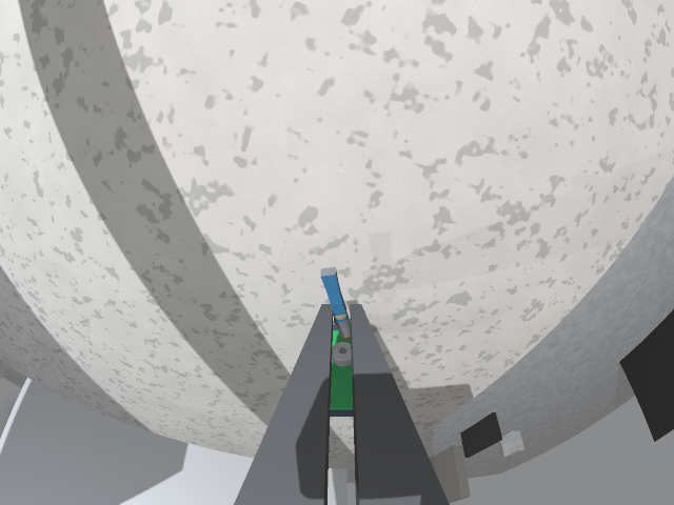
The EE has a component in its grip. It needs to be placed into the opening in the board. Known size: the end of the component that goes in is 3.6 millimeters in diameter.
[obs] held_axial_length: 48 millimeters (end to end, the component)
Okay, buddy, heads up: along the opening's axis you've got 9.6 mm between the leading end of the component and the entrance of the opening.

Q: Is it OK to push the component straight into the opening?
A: Not yet. Swing the component's back end 11 degrees right, pivoting on its leading end. Move the component 2.5 mm left and 1.7 mm toward the camera. Then push it straight in.
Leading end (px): [347, 338]
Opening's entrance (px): [342, 350]
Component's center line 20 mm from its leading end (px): [340, 314]
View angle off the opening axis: 34 degrees
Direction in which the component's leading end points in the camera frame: [0.18, 0.77, 0.61]
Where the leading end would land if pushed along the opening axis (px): [347, 348]
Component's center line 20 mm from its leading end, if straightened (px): [348, 314]
